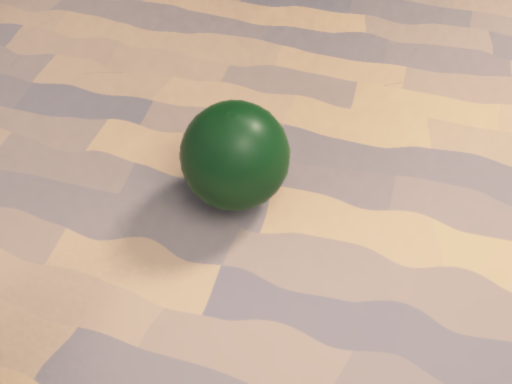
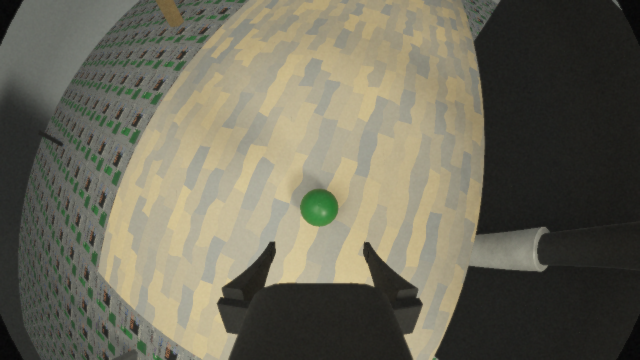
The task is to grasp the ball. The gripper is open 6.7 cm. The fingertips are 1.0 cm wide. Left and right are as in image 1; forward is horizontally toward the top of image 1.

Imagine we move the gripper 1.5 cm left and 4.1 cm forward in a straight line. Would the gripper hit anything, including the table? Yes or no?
No
